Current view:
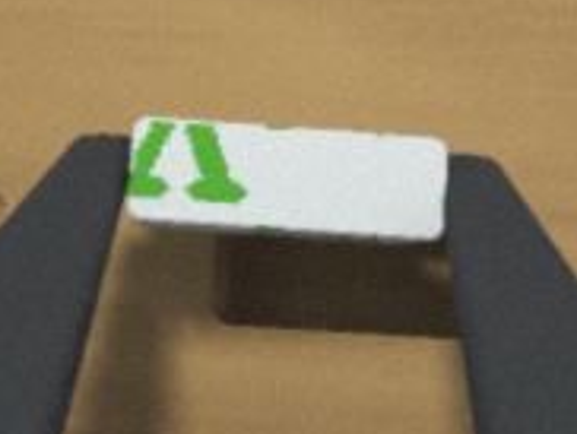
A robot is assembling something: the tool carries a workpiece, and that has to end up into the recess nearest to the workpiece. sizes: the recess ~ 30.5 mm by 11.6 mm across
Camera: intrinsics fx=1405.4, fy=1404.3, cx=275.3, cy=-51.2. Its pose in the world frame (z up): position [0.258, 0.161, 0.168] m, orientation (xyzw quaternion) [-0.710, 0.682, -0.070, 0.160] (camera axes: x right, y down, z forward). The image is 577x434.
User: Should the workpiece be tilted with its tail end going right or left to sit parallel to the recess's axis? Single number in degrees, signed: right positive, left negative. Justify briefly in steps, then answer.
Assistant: Lower end at [270, 191]
20 mm back along its center line: [287, 180]
If it were straight, that would be at [243, 155]
The difference has a component of 42.8 px right
At about 11.11 px/mm, that's 42.8 / 11.11 = 3.9 mm
Its tail end leans asin(3.9 / 20) = 11° that way, so its lower end points left
Answer: -11

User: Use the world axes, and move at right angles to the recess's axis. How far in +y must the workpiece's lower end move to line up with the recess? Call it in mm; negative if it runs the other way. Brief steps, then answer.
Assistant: Move right ≈ 8.1 mm, along [0.06, -1.00, 0.00]
Move down in the image ≈ 7.9 mm, along [-1.00, -0.06, 0.00]
y: 8.1 × -1.0 + 7.9 × -0.06 = -8.6 mm
Answer: -8.6

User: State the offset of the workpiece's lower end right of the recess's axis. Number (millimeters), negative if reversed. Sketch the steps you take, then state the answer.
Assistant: Lower end at [270, 191], recess at [355, 276]
Gap along the axis ≈ 7.2 mm
Pushed straight in, it lands at [278, 202]
Its miss has a component of 75.6 px left
Scale that way ≈ 9.35 px/mm
Offset = 75.6 / 9.35 = 8.1 mm
Answer: -8.1

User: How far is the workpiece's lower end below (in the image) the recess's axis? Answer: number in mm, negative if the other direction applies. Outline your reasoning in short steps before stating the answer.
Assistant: Lower end at [270, 191], recess at [355, 276]
Gap along the axis ≈ 7.2 mm
Pushed straight in, it lands at [278, 202]
Its miss has a component of 75.2 px up in the image
Scale that way ≈ 9.5 px/mm
Offset = 75.2 / 9.5 = 7.9 mm
Answer: -7.9

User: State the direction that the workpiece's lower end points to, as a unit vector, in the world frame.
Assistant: [0.10, 0.20, -0.97]

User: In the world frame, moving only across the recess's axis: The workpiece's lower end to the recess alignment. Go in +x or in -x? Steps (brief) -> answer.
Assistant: Move right ≈ 8.1 mm, along [0.06, -1.00, 0.00]
Move down in the image ≈ 7.9 mm, along [-1.00, -0.06, 0.00]
x: 8.1 × 0.06 + 7.9 × -1.0 = -7.4 mm
Answer: -x

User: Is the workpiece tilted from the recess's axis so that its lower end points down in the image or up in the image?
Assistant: Up

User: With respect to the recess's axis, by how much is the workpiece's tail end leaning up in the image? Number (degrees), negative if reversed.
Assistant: -6

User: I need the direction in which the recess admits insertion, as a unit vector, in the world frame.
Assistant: [0.00, 0.00, -1.00]

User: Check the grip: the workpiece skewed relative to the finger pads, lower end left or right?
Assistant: Left

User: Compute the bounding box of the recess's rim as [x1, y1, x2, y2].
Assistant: [208, 213, 502, 342]

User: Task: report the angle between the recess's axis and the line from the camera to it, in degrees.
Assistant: 7°

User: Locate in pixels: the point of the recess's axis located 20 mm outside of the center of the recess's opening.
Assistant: [340, 253]

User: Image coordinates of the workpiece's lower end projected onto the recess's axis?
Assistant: [350, 268]

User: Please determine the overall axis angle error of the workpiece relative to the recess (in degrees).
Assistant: 13°
